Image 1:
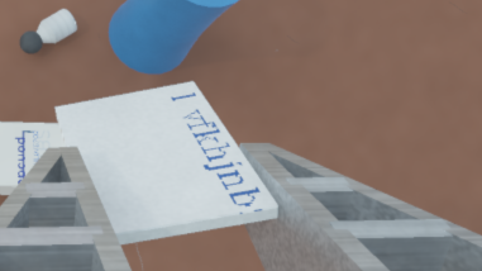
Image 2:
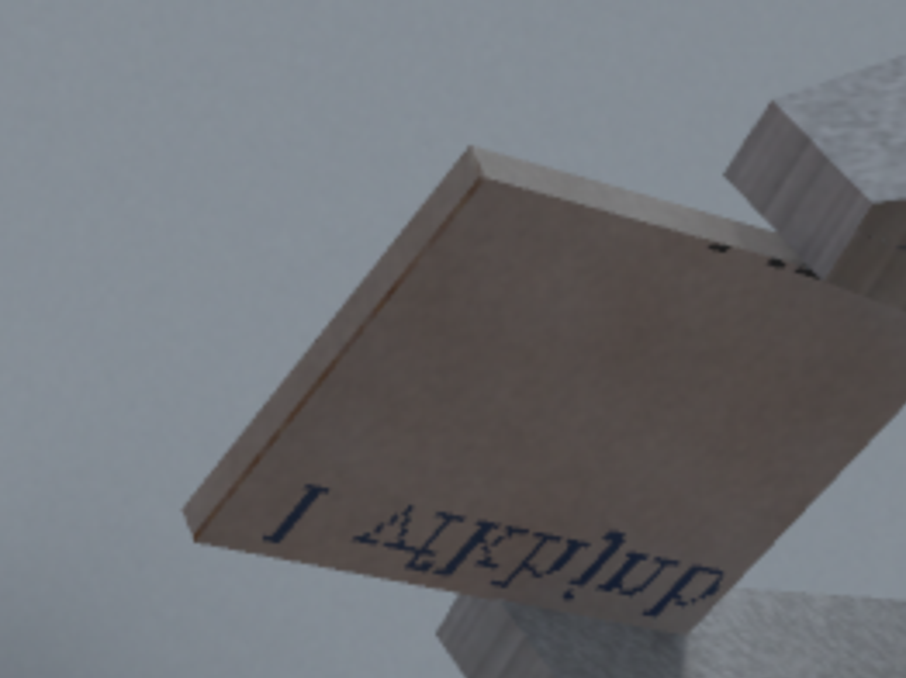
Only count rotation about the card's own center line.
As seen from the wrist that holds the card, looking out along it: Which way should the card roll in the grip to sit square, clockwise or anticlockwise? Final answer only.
clockwise
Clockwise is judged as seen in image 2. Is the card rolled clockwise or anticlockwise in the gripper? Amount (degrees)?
clockwise, 11 deg
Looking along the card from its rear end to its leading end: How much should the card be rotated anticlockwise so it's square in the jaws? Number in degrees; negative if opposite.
-11
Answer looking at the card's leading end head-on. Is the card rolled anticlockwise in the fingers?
no
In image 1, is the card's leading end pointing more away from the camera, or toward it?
away
